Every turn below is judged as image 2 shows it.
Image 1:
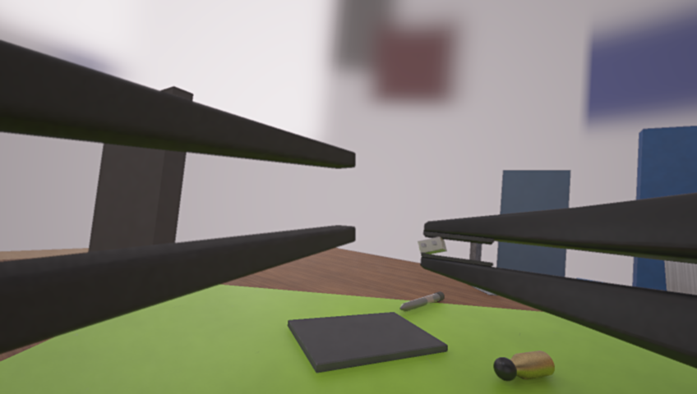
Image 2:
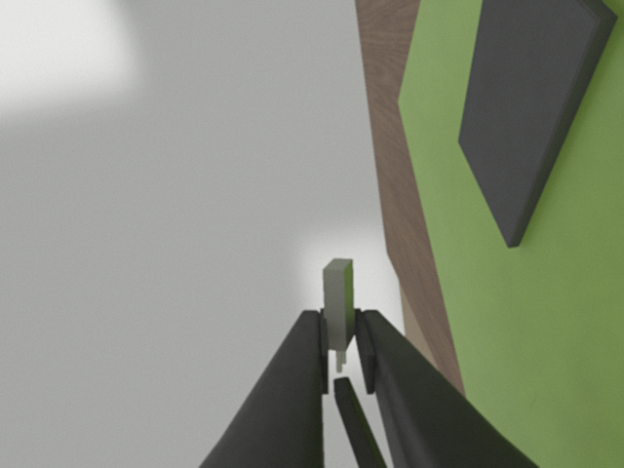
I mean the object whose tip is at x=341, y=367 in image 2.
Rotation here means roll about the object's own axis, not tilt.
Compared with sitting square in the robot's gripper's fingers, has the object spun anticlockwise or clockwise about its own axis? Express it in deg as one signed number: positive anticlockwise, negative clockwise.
-18
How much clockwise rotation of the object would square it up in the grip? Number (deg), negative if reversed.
-18
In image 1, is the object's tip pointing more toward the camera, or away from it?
Toward
